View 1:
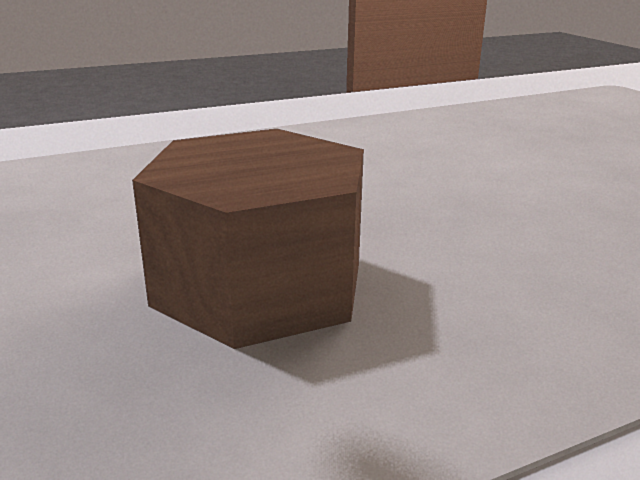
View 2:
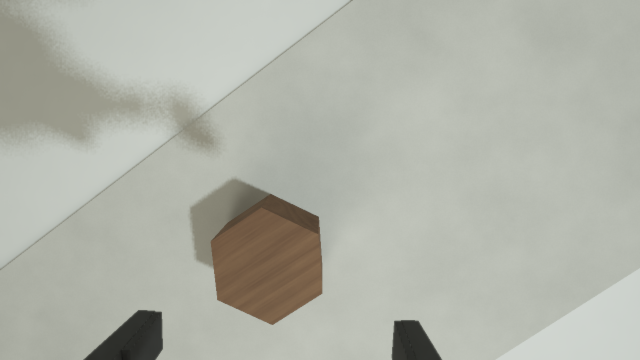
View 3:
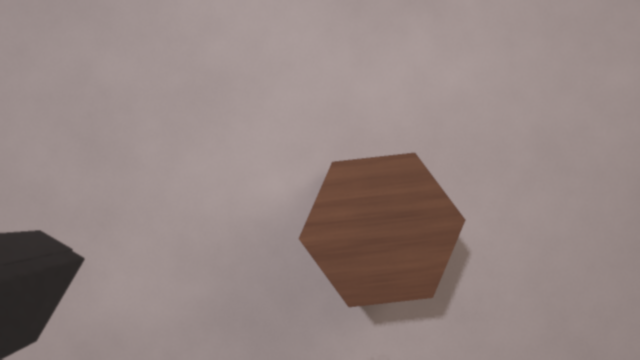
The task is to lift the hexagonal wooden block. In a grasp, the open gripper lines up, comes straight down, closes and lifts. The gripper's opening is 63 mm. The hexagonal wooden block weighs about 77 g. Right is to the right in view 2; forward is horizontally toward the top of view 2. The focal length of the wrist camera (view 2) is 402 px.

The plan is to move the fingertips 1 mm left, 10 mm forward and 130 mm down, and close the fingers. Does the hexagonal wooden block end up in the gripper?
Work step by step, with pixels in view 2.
Open fingertips: (246, 198) and (352, 202)
Their height above the table: 25 mm
Way in: clear.
The fingers overlap it by 15 mm from their tips.
They only catch its edge, so the first finger pushes it aside.
Answer: No

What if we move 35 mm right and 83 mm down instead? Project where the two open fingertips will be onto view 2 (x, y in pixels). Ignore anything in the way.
(303, 239) and (435, 243)

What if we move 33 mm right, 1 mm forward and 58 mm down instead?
(295, 254) and (447, 260)

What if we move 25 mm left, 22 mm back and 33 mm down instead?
(132, 340) and (306, 346)

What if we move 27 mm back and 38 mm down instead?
(206, 342) and (373, 348)
